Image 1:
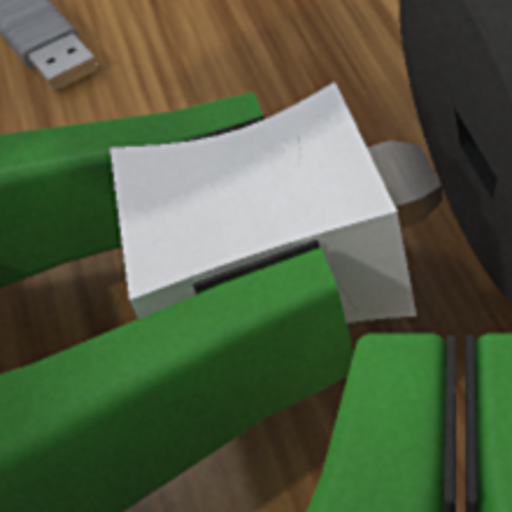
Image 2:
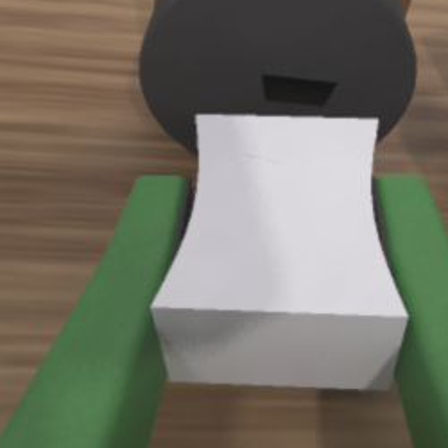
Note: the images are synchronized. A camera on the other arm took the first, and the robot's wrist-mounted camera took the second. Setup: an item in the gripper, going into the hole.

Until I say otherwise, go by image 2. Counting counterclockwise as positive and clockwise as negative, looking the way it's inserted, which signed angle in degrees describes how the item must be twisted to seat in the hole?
-8°
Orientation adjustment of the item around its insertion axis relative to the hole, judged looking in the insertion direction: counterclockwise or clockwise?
clockwise
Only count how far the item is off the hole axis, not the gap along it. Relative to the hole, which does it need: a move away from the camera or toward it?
toward
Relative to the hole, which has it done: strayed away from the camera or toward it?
away
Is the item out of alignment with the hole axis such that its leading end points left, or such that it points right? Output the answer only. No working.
right
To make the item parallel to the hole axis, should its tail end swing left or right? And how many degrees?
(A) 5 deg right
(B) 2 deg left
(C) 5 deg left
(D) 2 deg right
D
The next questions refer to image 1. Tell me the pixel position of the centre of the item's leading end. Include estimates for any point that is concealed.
[431, 175]
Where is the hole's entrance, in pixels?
[475, 156]
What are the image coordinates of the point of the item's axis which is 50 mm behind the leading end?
[150, 266]
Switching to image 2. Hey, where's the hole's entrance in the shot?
[297, 91]
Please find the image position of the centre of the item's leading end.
[287, 122]
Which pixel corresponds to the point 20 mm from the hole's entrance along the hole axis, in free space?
[299, 152]
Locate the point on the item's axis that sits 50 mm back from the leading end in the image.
[278, 342]
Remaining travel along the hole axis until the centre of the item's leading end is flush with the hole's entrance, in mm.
8 mm
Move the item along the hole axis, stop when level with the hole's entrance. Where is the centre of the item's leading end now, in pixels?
[287, 100]
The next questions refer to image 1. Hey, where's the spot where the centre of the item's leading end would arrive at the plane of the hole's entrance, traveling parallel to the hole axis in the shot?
[471, 161]
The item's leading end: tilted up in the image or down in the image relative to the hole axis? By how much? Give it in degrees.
down, 1 deg
